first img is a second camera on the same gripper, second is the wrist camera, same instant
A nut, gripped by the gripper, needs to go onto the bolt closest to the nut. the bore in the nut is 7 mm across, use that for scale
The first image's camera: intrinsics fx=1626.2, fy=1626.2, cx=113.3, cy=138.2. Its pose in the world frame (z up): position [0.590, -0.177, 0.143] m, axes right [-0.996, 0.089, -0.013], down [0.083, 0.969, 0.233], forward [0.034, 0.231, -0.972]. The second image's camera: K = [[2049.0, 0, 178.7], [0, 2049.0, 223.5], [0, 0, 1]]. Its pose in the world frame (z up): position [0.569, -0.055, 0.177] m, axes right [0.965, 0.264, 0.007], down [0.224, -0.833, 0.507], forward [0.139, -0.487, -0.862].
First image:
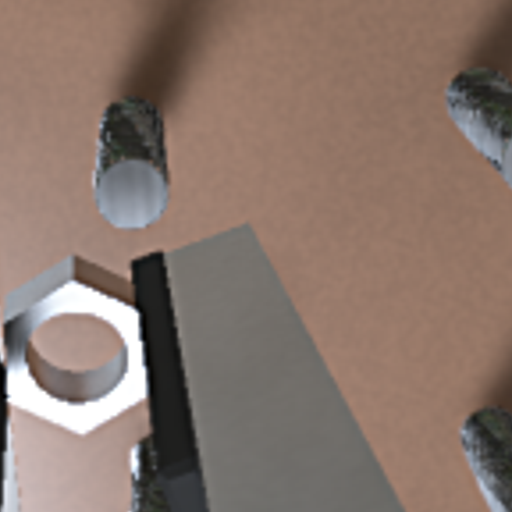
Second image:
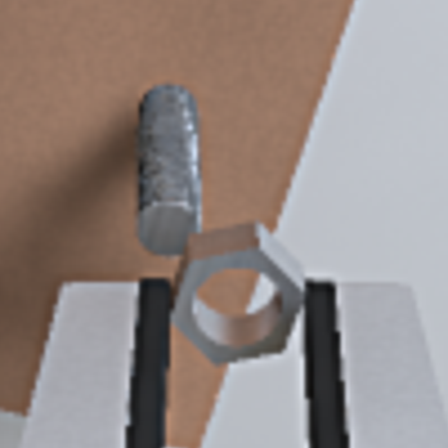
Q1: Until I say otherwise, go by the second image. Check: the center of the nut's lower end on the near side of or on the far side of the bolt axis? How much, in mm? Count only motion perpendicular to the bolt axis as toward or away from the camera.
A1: Near side, 3.8 mm

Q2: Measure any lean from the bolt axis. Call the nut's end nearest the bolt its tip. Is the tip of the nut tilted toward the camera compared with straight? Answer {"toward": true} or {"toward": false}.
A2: {"toward": false}
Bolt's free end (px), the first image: (131, 194)
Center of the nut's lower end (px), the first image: (78, 325)
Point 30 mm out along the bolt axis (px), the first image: (130, 328)
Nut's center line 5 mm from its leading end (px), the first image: (77, 357)
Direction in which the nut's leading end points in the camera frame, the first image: [-0.01, -0.31, 0.95]
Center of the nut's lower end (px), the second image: (235, 278)
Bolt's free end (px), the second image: (168, 230)
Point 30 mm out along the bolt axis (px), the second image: (169, 432)
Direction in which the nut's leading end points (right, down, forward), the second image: [-0.01, -0.43, 0.90]
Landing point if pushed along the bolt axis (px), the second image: (230, 191)
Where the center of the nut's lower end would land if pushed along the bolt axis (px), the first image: (84, 262)
